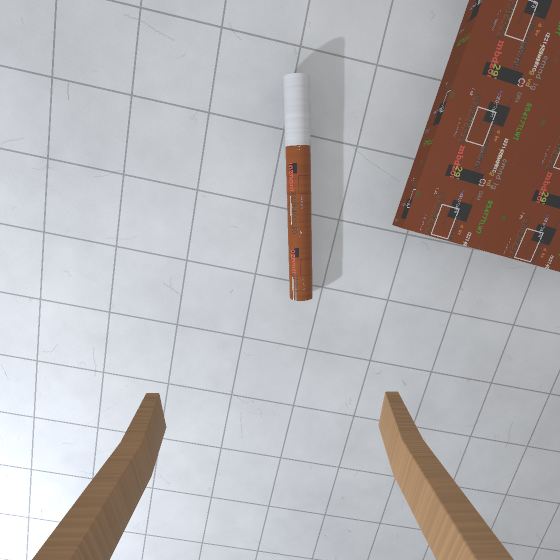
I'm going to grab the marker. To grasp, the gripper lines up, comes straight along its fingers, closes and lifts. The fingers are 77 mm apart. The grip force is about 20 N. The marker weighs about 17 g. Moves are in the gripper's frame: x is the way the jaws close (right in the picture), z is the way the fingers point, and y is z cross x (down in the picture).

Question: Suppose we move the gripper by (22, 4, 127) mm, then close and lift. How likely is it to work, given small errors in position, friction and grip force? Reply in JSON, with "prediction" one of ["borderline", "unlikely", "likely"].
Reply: {"prediction": "unlikely"}
